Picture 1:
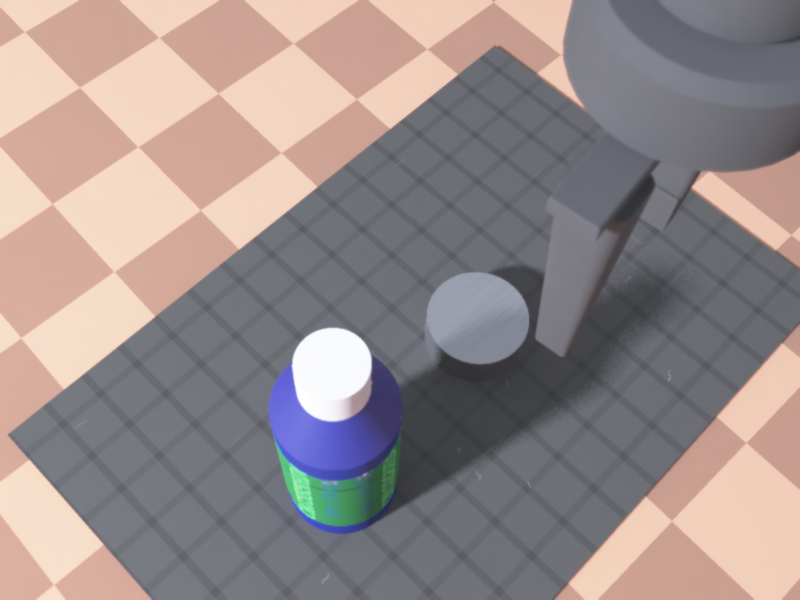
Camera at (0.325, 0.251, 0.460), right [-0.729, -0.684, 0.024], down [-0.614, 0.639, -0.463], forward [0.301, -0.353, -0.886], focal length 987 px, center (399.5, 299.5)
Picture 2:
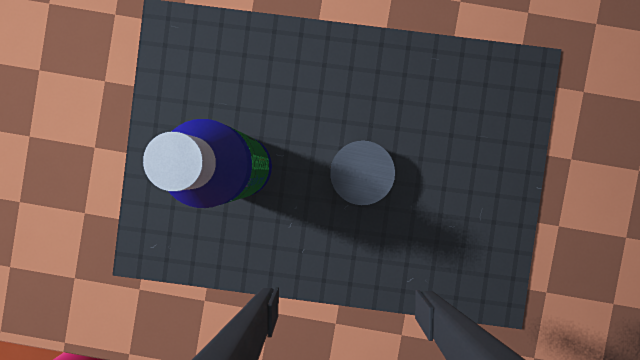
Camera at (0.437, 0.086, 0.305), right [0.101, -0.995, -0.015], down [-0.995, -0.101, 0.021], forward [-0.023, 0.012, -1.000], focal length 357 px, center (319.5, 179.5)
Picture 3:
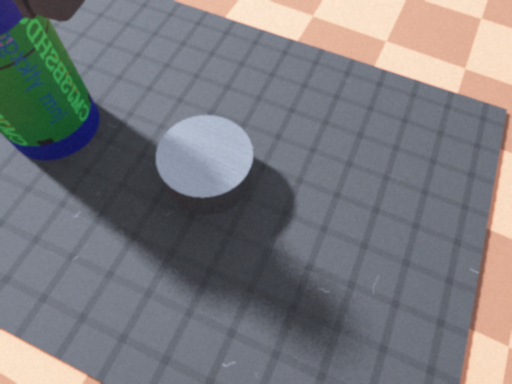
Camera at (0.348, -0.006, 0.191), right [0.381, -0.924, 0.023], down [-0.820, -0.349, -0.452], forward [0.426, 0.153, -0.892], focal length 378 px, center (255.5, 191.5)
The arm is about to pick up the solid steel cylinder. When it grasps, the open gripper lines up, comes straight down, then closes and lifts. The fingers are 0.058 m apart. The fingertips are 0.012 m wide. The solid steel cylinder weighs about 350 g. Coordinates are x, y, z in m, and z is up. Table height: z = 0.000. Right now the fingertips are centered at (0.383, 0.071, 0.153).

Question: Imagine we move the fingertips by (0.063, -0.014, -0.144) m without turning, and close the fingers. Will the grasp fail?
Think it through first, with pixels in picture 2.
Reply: Open fingertips: (325, 164) and (395, 165)
Their height above the table: 0.010 m
Way in: clear.
The fingers overlap it by 0.012 m from their tips.
Width at the pads: 0.050 m
Once gripped, the pads press on it about 5° from head-on.
Weight: about 350 g
Center of mass: (361, 172), 0.006 m horizontally from the middle of where it's gripped
The pads can hold that.
Answer: No
